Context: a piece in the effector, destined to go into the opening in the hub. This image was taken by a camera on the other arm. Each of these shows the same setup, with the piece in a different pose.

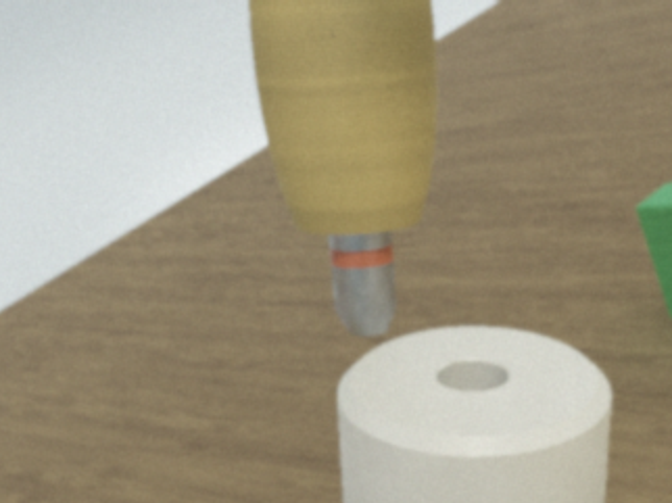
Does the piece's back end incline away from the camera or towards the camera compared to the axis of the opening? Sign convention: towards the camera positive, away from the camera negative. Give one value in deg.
-10

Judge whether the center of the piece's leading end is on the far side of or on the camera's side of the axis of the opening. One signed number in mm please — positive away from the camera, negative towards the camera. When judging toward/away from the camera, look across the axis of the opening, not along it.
+7.0
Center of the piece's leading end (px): [368, 331]
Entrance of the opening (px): [472, 374]
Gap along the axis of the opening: 0.9 mm

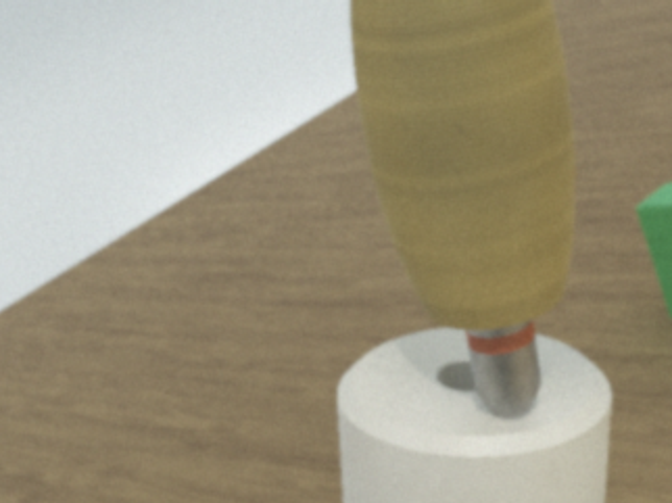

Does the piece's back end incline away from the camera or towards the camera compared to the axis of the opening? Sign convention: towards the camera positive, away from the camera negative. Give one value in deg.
+1

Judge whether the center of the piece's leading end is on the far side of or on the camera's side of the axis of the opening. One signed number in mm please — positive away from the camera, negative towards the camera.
-6.7
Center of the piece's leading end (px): [512, 407]
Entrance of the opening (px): [472, 374]
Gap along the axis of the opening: 0.4 mm

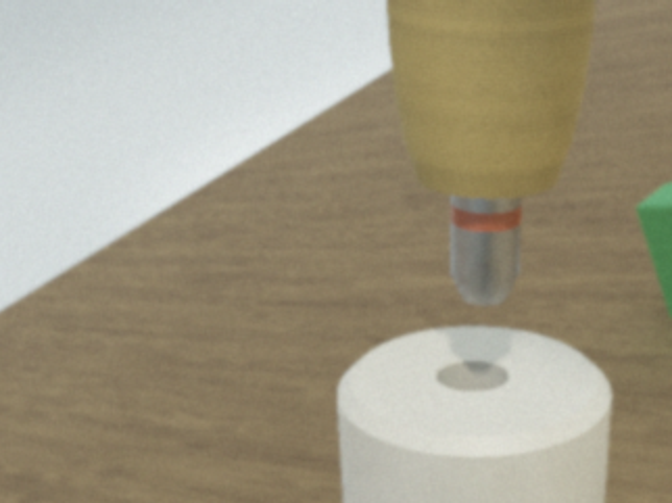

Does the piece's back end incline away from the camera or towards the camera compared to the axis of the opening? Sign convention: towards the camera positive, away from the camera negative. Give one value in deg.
-2

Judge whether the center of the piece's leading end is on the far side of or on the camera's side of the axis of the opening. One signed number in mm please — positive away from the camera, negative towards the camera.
-4.0
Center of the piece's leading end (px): [484, 297]
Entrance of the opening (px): [472, 374]
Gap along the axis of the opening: 8.4 mm

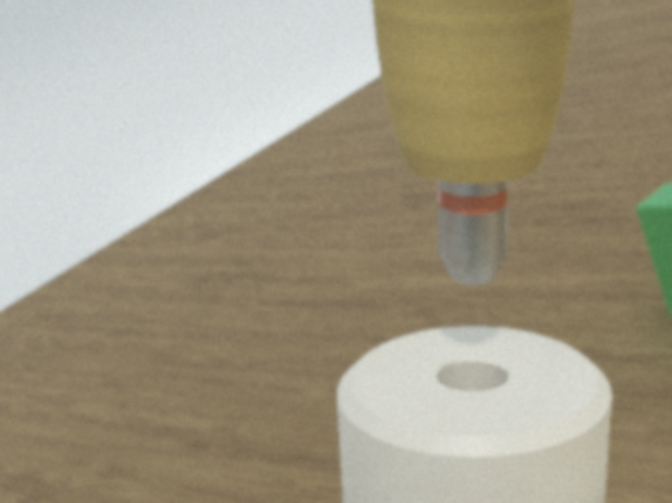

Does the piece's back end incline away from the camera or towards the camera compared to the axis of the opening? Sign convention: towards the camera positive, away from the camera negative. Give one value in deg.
0

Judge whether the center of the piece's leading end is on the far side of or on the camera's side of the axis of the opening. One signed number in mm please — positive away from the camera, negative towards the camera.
0.0
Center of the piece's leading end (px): [472, 276]
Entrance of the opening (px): [472, 374]
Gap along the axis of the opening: 8.5 mm

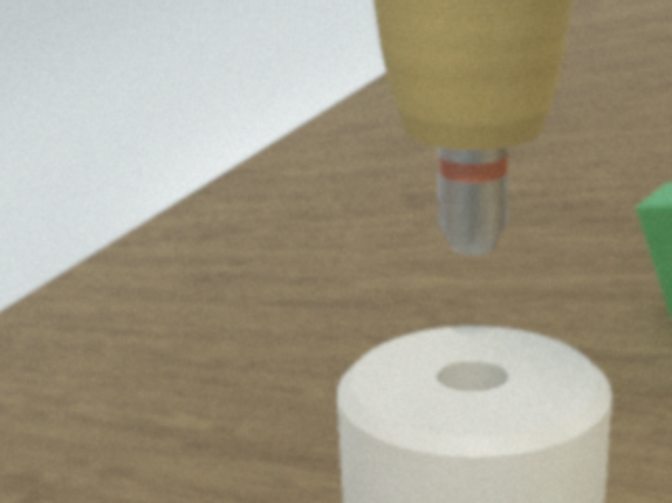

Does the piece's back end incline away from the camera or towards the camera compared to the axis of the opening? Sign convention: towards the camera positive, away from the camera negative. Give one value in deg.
0

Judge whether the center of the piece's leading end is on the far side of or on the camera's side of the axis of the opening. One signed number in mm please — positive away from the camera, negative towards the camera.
-0.1
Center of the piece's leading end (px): [472, 247]
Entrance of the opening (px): [472, 374]
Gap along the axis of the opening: 10.9 mm

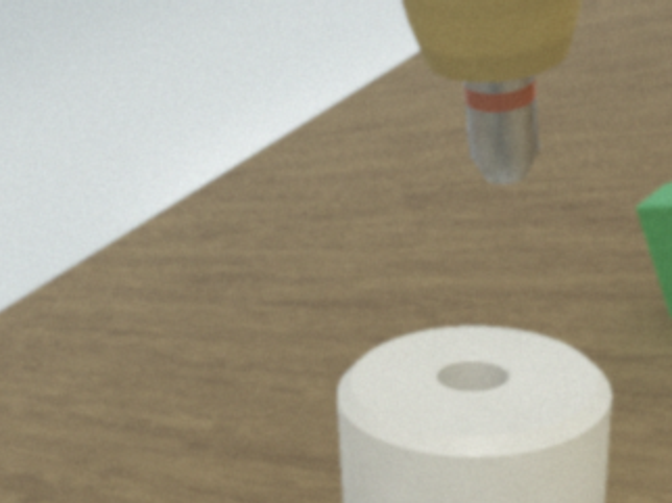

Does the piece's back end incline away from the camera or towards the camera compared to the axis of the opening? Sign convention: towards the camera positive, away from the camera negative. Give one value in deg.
+7

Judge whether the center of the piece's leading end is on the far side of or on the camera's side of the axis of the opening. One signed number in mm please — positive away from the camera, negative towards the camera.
+0.6
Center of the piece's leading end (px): [506, 174]
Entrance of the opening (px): [472, 374]
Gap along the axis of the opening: 16.4 mm

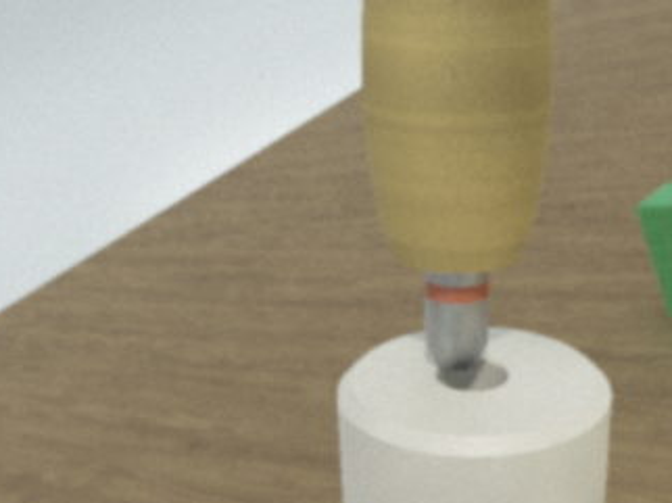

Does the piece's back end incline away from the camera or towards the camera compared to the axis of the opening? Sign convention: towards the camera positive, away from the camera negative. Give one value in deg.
-5

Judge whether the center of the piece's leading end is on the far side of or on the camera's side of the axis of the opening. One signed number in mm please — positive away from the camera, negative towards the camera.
+1.4
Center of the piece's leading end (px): [456, 363]
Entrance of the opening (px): [472, 374]
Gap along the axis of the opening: 0.3 mm

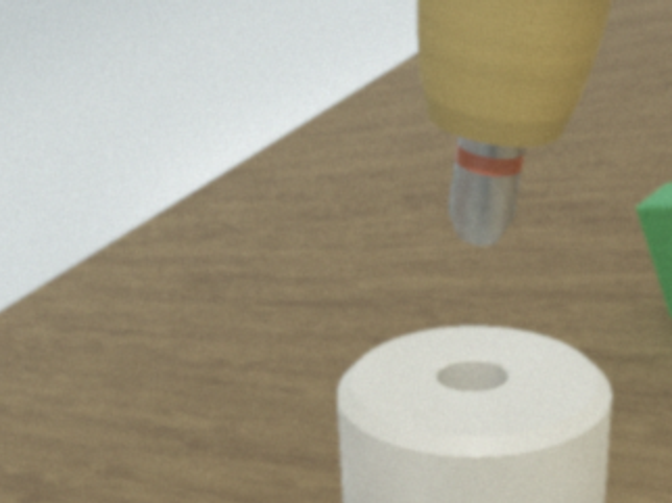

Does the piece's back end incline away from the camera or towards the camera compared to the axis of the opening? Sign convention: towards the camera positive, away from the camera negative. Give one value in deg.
+1

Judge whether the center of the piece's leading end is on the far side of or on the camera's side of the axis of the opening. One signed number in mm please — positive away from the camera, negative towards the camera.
+3.1
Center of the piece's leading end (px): [477, 236]
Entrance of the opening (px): [472, 374]
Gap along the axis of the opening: 10.6 mm
